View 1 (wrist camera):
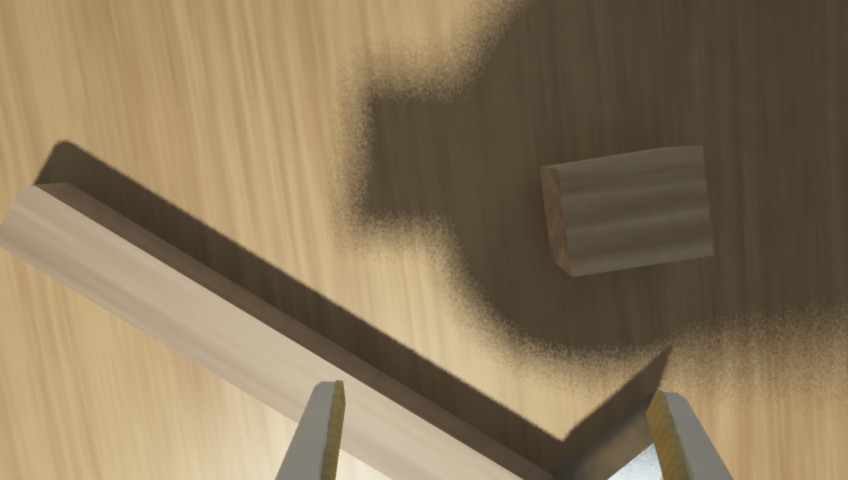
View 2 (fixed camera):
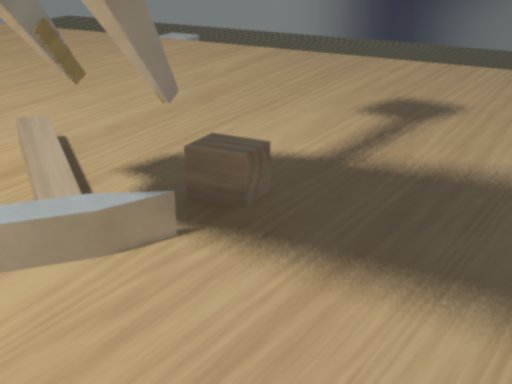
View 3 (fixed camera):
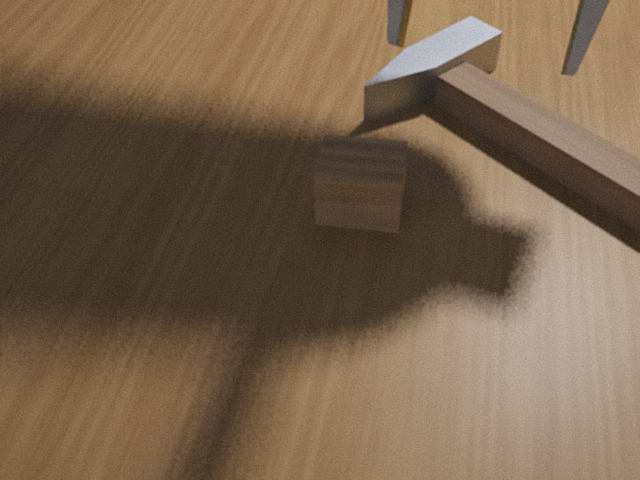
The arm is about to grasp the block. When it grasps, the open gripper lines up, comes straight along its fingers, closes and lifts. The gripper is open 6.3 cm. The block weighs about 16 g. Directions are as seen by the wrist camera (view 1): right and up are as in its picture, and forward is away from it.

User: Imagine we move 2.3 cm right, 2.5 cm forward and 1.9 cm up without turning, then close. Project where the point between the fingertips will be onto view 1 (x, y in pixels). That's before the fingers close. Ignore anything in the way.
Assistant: (578, 294)

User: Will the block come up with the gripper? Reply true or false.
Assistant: false

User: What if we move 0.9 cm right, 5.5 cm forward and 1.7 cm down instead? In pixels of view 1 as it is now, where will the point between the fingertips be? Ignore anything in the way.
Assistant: (506, 408)

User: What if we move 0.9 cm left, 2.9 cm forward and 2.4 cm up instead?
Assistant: (449, 271)

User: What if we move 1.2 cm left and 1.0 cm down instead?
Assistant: (437, 445)

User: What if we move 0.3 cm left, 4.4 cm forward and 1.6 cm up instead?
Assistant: (467, 298)
